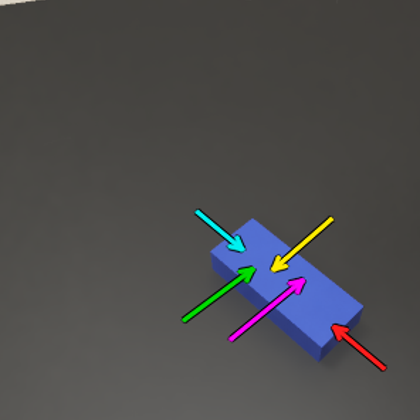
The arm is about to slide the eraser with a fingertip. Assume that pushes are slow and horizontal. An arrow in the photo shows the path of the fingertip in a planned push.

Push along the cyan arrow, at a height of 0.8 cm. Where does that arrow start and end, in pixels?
From (197, 212) to (242, 249)

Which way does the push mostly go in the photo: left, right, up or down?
right

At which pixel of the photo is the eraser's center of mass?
(284, 286)

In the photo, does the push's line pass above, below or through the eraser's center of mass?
Through it

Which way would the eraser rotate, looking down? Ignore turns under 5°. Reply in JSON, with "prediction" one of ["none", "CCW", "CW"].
{"prediction": "none"}
